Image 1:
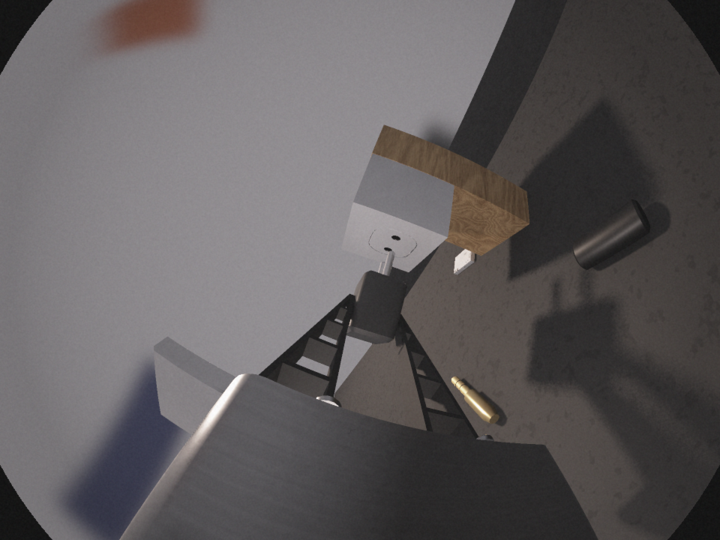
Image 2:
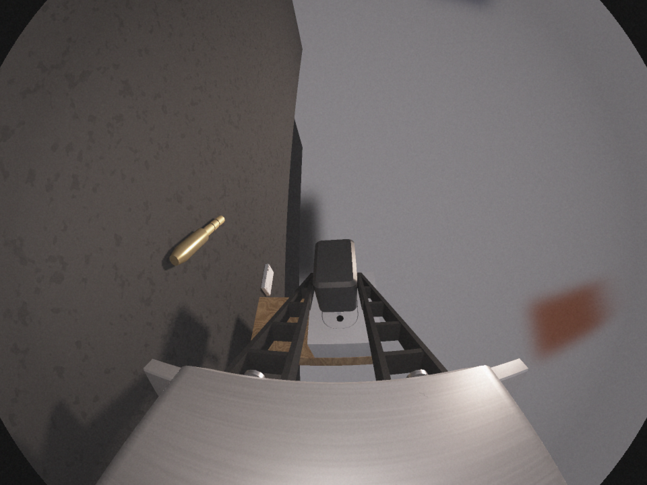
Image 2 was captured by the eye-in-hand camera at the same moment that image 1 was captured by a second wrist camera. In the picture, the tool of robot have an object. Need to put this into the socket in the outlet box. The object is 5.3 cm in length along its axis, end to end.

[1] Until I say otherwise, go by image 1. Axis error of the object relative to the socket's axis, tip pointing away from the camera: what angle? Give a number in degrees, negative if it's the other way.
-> 0

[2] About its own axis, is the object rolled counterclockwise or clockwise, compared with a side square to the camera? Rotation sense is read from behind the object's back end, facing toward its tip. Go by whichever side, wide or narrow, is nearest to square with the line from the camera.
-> clockwise
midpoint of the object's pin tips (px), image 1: (387, 257)
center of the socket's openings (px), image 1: (391, 244)
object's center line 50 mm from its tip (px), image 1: (366, 334)
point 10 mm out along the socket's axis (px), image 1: (388, 257)
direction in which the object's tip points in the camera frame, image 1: [0.28, -0.90, 0.34]
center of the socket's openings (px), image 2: (339, 308)
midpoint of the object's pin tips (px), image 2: (339, 302)
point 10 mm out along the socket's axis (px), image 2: (339, 302)
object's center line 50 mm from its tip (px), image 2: (334, 262)
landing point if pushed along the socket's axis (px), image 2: (340, 308)
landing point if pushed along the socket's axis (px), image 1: (391, 244)
